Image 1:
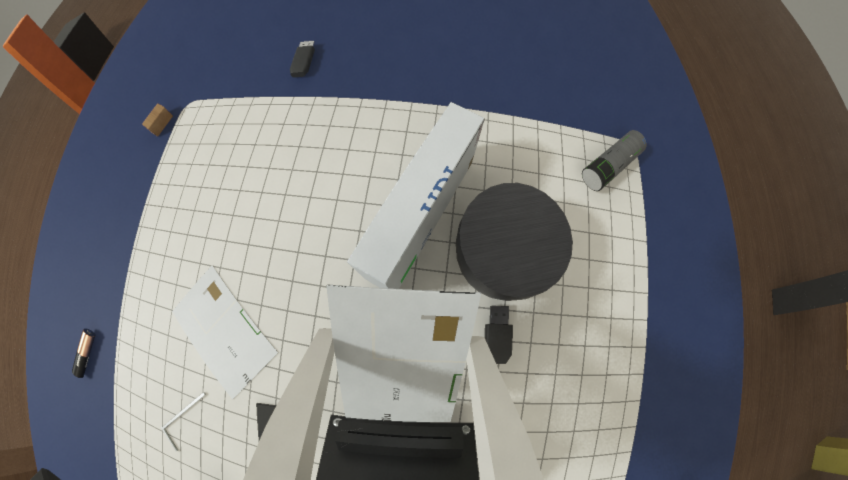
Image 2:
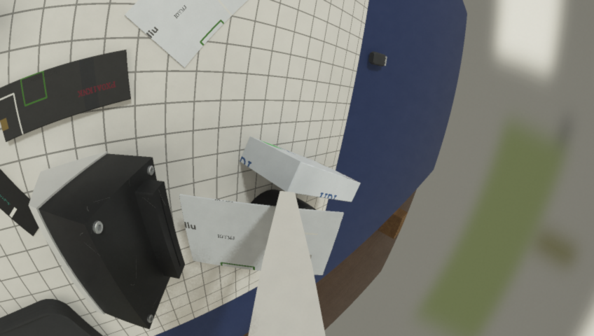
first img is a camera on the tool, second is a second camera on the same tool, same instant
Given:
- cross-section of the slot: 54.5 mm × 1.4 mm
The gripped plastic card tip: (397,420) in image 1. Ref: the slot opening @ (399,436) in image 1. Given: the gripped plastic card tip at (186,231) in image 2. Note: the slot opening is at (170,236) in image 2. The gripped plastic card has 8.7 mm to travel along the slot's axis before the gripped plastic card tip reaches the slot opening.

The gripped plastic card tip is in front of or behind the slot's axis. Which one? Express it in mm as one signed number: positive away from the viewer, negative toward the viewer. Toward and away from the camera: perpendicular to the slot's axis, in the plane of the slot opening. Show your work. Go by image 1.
Image 1: tip at (397,420), slot at (399,436)
Image 2: tip at (186,231), slot at (170,236)
Let g be the gap along the axis, d the offset away from image 1's camera, and s the offset to the right in image 1
s ≈ -0.5 mm
In image 1 it looks 8.4 mm out along the axis: 0.48 g + 0.88 d = 8.4
In image 2 it looks 9.0 mm out along the axis: 0.91 g + 0.26 d + 0.33 s = 9.0
Solving: g = 8.7 mm, d = 4.8 mm
Answer: 4.8
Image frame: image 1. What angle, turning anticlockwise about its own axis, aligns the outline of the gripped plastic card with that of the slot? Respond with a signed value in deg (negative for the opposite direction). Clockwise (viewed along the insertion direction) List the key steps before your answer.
Across its tip, its midline runs from (348,416) to (447,421)
Matched to the slot, that would run from (348,415) to (447,423)
So it's rolled about 2° anticlockwise
Answer: -2
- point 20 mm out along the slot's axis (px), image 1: (398,417)
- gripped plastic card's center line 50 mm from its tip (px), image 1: (400,358)
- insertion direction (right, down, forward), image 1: [-0.04, 0.88, 0.48]
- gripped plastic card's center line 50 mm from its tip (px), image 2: (270,243)
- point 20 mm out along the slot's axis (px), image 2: (202,240)
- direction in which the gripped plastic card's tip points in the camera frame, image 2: [-0.99, -0.11, -0.08]
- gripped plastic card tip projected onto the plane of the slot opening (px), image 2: (173,229)
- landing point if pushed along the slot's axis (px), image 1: (398,428)
